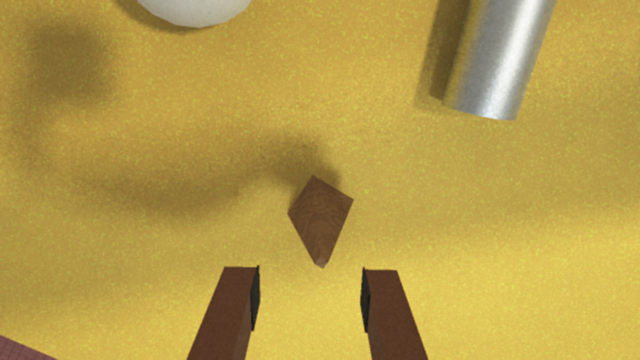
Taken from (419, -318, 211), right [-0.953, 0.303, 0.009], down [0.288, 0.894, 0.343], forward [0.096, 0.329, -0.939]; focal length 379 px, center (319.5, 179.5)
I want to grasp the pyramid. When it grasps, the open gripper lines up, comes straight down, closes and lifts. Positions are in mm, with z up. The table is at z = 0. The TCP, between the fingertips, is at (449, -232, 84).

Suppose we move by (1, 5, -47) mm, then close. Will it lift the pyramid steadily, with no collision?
Yes.
